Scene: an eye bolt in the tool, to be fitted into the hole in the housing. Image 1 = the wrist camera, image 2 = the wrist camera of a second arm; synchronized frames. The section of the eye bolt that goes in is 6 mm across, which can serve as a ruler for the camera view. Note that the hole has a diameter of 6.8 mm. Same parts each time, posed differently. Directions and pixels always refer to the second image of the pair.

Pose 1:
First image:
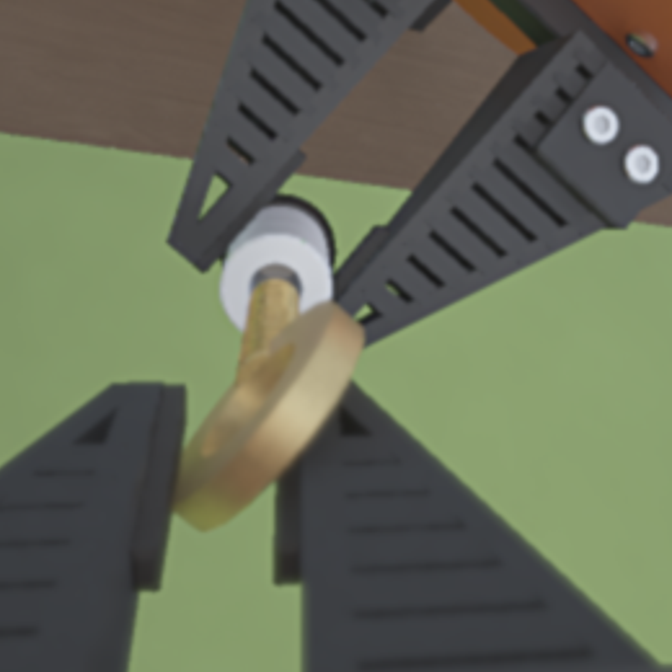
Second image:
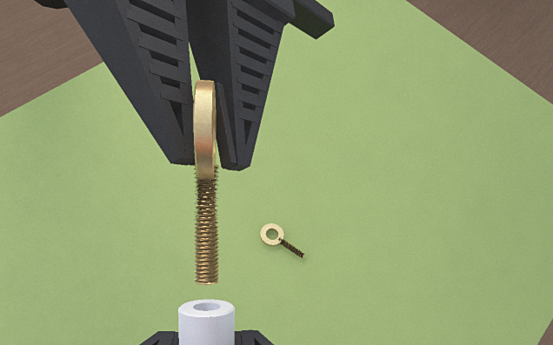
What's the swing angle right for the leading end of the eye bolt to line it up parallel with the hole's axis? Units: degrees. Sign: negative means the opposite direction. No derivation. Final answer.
0.0

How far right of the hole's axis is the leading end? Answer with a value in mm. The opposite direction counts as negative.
0

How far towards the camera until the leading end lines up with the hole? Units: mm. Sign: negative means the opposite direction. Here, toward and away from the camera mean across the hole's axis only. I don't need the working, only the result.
0

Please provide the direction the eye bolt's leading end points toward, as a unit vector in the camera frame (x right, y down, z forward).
[-0.03, 0.99, 0.17]

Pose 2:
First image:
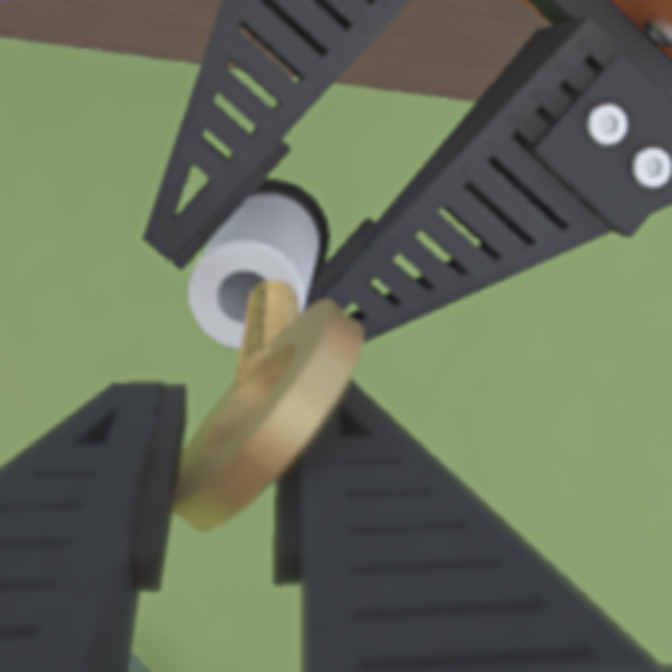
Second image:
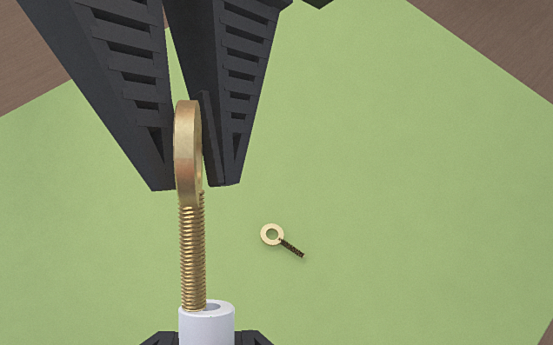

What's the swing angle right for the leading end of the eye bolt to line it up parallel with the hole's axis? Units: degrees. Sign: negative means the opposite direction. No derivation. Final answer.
-0.8

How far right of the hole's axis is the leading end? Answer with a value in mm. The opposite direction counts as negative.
-3

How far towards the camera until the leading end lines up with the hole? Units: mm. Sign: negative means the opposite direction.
-2

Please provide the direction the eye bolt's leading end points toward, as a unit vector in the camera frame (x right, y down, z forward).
[-0.04, 0.95, 0.32]

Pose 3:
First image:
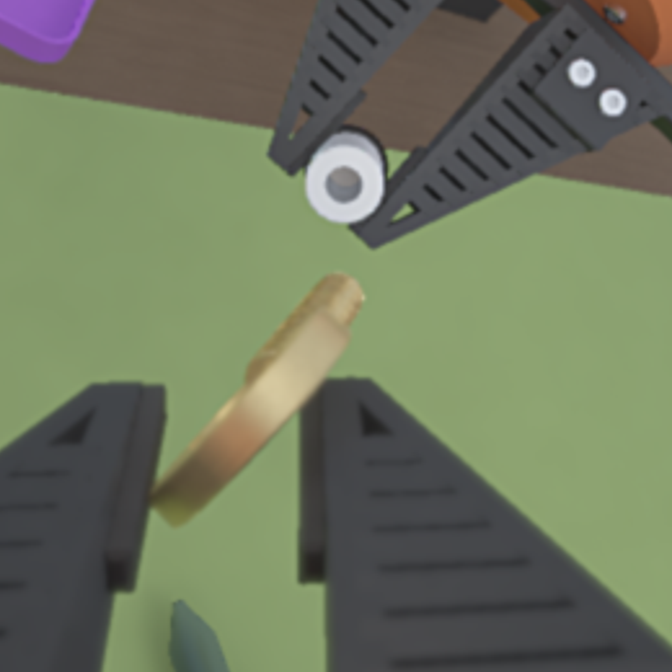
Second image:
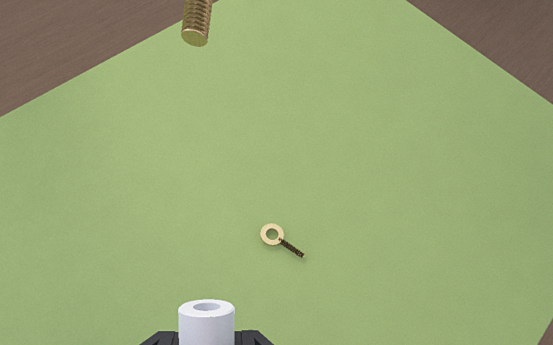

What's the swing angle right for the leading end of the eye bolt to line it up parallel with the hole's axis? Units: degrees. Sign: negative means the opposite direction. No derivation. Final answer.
7.7

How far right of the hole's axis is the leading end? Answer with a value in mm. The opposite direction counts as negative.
-3

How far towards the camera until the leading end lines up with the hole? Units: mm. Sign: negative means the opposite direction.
2

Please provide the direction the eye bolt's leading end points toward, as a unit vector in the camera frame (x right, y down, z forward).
[-0.13, 0.99, 0.01]
